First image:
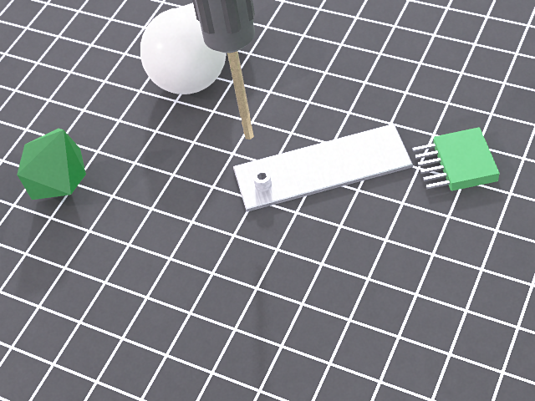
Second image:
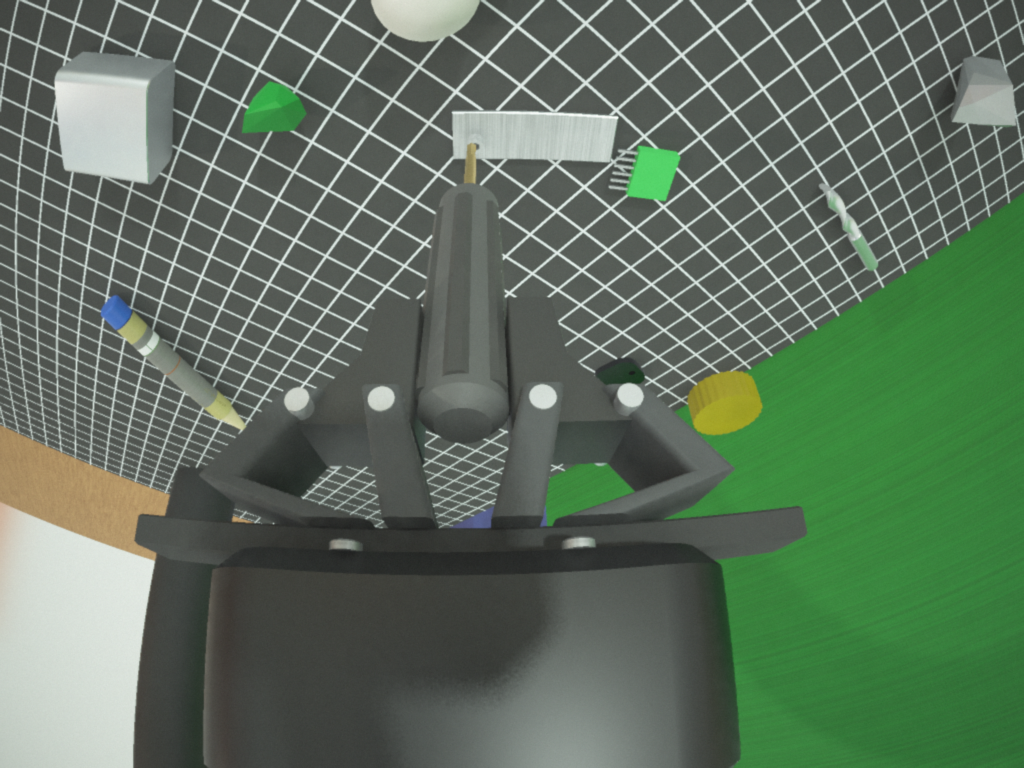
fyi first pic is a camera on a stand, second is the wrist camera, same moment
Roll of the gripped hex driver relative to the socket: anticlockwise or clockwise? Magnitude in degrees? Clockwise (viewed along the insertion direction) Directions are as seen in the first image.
Hard to tell from this view: somewhere between 23 degrees clockwise and 7 degrees anticlockwise. I'd look again from closer, or from another side.

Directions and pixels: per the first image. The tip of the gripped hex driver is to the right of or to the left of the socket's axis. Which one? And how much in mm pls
1.8 mm left

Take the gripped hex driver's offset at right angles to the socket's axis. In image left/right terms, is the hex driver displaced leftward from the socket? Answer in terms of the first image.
Yes

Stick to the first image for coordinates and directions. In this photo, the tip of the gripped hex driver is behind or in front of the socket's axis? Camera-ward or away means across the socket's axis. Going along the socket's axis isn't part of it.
Behind

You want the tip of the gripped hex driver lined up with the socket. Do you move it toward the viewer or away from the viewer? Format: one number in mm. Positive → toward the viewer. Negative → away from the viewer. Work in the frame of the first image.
7.3

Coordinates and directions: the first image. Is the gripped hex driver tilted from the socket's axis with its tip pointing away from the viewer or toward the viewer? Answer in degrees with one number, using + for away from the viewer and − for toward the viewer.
-5

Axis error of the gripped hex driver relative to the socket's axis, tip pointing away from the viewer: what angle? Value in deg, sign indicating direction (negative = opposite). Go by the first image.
-5

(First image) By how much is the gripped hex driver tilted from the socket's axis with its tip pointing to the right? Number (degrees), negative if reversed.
0
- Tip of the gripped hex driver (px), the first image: (249, 136)
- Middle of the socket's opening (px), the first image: (261, 176)
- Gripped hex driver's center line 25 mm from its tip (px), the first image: (238, 82)
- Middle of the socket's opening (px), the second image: (475, 146)
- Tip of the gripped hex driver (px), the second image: (471, 146)
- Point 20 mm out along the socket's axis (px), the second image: (474, 173)
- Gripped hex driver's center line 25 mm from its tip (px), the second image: (470, 178)
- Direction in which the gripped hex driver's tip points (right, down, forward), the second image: [-0.05, -0.75, 0.66]
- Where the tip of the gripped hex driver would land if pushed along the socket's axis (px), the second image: (472, 129)
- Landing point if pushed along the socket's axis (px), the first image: (253, 161)
